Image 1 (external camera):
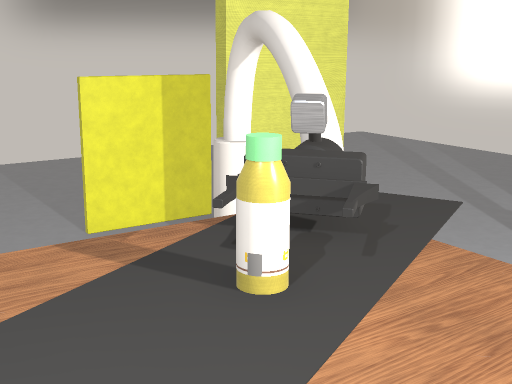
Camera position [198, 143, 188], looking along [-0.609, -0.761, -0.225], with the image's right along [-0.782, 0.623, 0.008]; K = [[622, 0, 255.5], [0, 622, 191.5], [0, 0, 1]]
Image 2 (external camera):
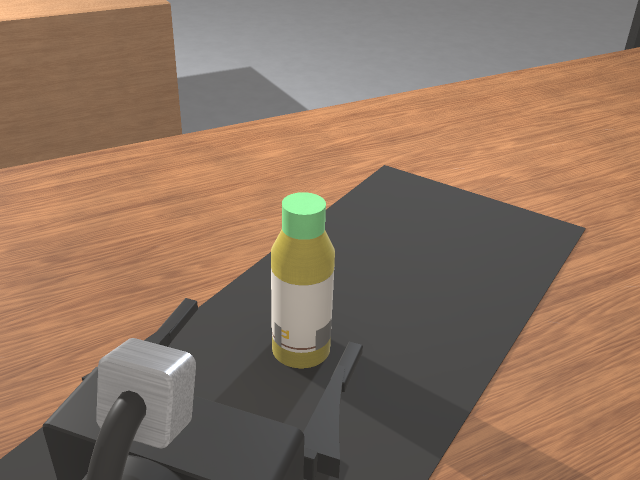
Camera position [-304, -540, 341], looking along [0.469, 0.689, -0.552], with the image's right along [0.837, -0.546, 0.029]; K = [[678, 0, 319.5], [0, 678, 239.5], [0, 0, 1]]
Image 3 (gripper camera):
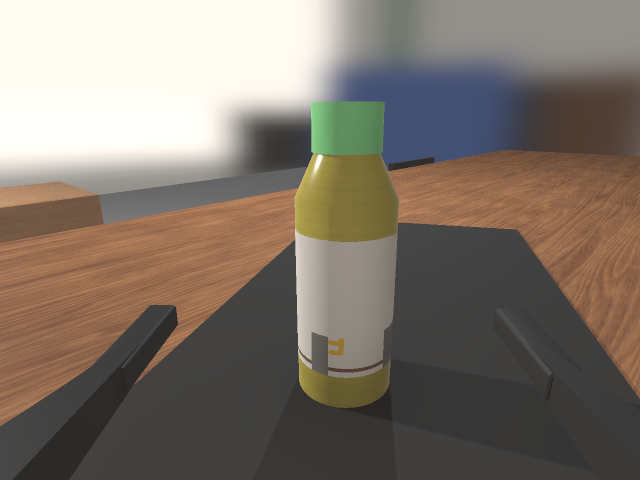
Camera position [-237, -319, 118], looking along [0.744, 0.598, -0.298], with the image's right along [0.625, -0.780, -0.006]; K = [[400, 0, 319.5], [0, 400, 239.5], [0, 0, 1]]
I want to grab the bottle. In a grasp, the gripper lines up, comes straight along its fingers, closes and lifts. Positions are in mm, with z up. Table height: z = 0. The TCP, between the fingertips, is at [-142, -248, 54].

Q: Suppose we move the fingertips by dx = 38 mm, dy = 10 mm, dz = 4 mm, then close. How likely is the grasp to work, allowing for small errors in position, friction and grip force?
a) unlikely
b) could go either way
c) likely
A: b

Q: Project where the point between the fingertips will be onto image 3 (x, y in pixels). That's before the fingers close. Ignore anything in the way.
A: [369, 266]

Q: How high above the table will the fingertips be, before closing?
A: 58 mm

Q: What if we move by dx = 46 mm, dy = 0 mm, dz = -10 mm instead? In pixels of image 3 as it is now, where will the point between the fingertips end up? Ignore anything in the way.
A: [397, 296]

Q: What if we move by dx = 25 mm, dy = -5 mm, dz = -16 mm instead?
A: [381, 332]
